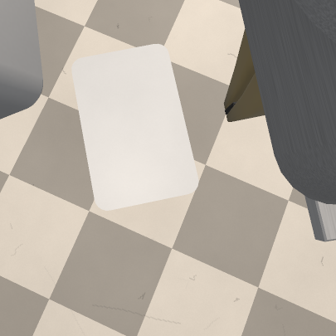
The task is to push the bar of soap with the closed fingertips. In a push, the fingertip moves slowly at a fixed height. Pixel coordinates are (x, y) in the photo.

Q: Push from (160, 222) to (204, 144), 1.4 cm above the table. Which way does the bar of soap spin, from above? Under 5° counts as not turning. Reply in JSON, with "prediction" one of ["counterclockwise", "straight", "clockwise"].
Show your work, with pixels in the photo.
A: In the photo, it goes mostly up.
The center of mass is at (133, 128).
The push's line passes right of the center of mass.
Pushing up, right of the center of mass, turns it counterclockwise.
Answer: {"prediction": "counterclockwise"}
